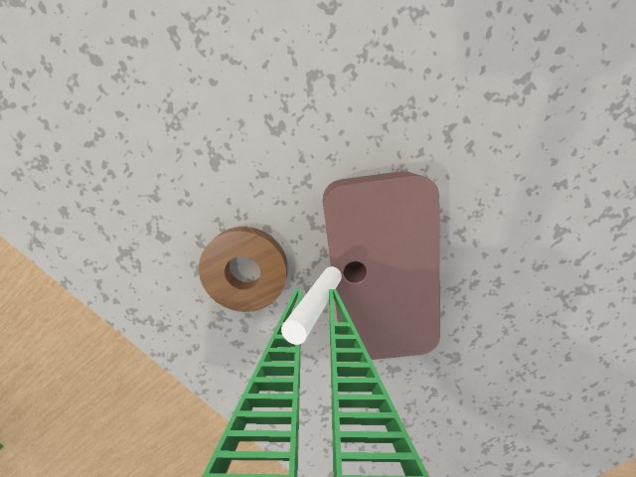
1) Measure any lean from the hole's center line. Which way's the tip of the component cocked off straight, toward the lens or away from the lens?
Away
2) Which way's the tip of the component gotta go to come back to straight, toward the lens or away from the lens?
Toward
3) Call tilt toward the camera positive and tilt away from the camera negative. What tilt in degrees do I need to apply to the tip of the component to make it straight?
+5°
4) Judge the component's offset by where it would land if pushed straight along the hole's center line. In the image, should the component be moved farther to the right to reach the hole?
Yes
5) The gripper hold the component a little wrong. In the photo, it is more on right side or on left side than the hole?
Left side
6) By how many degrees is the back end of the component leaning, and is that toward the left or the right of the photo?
17°, toward the left.
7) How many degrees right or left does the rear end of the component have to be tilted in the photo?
17° right.
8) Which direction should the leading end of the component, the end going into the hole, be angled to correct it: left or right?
left
